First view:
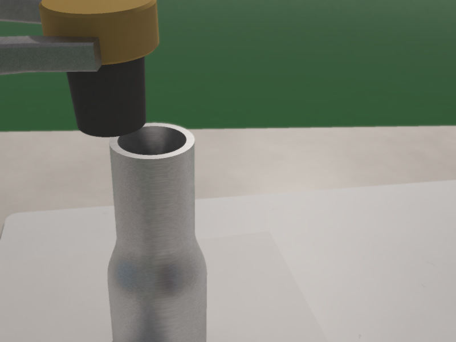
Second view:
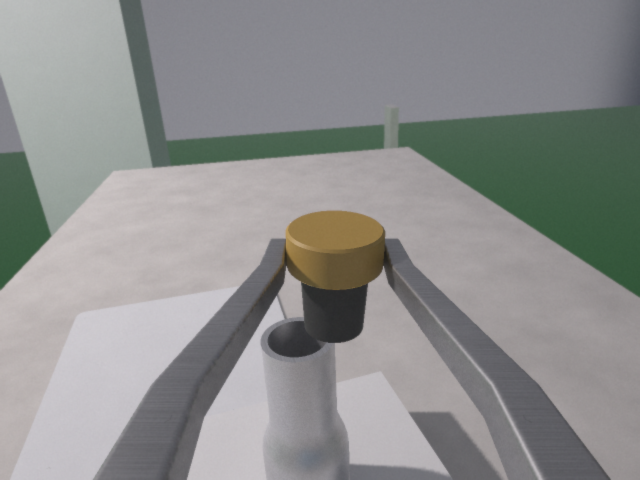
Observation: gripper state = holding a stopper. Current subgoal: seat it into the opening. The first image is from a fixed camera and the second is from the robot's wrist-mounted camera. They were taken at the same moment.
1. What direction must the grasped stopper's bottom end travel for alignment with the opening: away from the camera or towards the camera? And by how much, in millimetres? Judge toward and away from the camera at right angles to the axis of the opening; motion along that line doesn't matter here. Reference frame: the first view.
13.7 mm away
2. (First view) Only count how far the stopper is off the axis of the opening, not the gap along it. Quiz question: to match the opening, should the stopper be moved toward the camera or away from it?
Away from it
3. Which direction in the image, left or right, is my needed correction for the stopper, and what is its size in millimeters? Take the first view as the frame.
Right, 14.7 mm
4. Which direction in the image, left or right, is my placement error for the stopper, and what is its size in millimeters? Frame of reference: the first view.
Left, 14.7 mm
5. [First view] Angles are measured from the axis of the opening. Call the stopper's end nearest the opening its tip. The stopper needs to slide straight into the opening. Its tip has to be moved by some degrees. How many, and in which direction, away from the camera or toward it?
2 degrees, toward the camera.
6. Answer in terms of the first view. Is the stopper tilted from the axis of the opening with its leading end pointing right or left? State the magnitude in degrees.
2 degrees right
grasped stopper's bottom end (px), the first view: [112, 121]
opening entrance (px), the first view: [152, 139]
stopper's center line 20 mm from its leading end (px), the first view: [106, 69]
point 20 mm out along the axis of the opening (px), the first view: [150, 92]
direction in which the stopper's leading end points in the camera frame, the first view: [0.00, 0.86, 0.51]
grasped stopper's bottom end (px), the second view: [333, 324]
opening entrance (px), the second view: [297, 338]
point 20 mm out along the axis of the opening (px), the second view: [294, 300]
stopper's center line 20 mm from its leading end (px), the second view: [334, 283]
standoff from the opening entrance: 14.4 mm
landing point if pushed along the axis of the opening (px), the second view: [334, 352]
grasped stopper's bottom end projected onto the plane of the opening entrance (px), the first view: [114, 157]
